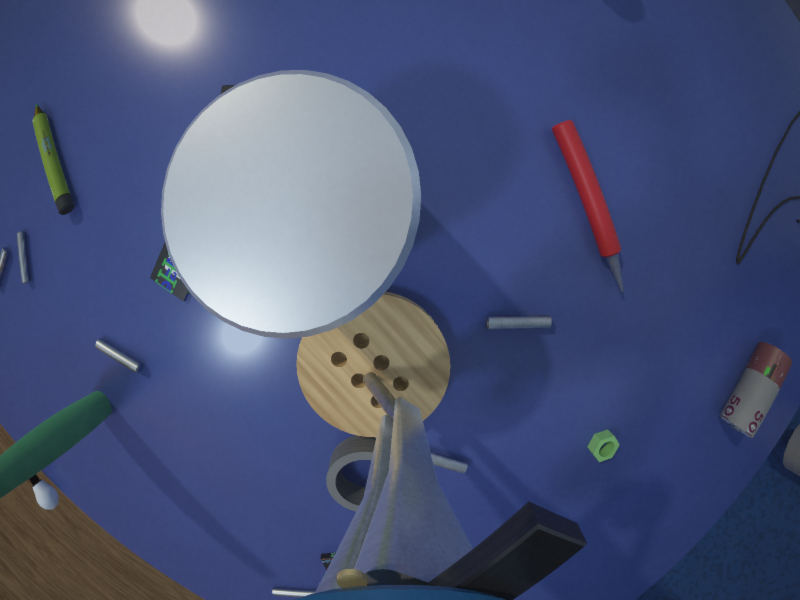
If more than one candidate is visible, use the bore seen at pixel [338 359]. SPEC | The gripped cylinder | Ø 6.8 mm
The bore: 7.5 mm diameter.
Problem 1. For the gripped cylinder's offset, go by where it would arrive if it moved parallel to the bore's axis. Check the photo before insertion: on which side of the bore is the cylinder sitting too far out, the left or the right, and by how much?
The right, 15.3 mm
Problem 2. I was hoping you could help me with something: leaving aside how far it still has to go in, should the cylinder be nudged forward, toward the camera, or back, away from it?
forward
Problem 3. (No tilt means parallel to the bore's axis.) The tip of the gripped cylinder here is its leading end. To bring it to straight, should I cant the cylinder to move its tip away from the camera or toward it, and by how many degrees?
Tip away from the camera, 7°
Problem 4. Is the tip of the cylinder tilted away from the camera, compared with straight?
No
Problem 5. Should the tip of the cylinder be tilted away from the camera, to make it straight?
Yes
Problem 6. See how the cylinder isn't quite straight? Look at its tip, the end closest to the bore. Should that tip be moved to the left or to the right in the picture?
Right
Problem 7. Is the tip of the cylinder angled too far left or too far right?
Too far left
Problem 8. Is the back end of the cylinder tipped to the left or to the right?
right
